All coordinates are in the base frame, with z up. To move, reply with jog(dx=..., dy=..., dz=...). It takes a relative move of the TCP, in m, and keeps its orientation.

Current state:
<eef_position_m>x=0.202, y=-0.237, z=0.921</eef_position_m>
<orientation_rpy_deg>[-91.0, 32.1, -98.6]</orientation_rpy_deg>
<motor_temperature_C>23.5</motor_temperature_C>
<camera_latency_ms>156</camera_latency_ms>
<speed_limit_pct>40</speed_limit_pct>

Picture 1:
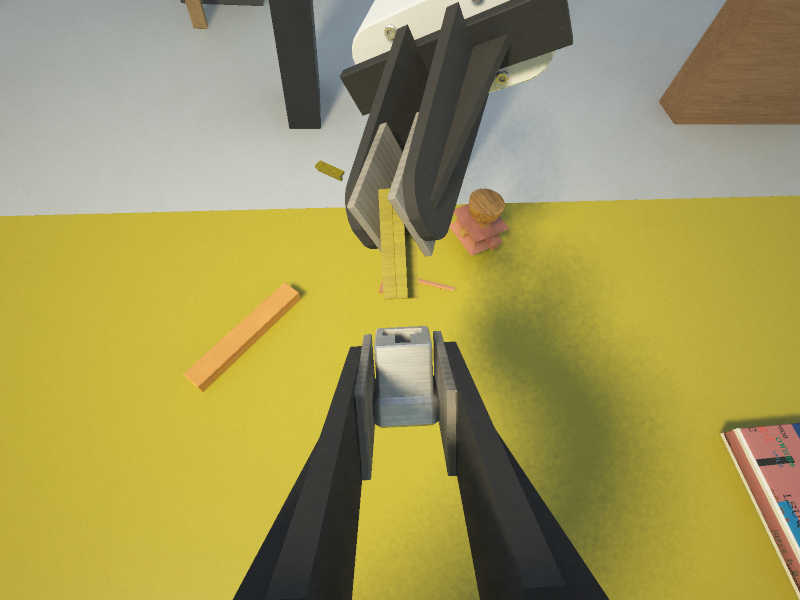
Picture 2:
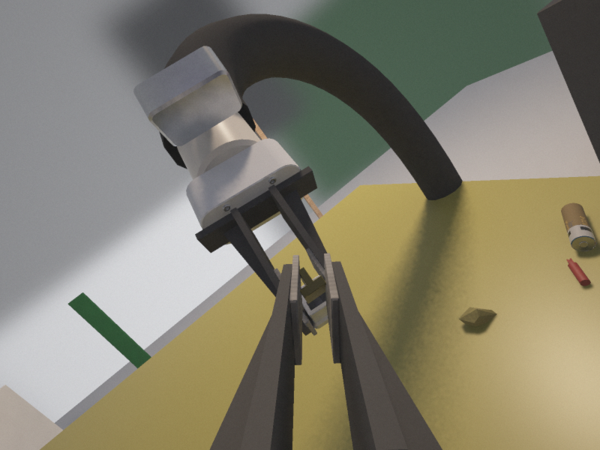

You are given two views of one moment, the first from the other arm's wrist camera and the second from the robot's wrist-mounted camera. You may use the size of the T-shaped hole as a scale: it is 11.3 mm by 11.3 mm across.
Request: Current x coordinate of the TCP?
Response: 0.202 m
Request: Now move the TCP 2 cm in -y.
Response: jog(dx=0.000, dy=-0.020, dz=0.000)
